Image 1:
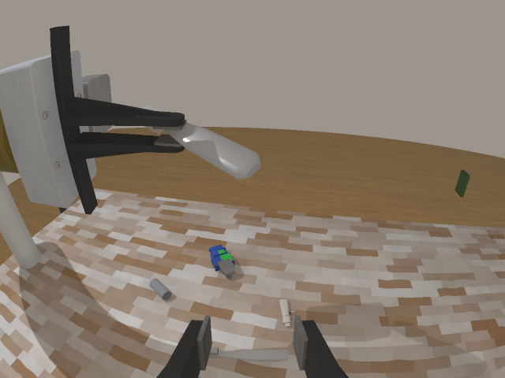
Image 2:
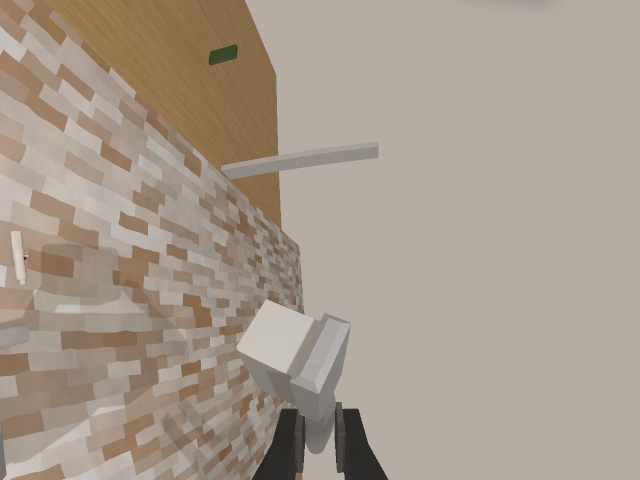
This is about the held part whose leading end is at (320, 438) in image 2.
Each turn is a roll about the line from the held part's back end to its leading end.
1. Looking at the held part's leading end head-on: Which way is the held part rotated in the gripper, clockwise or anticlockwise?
anticlockwise
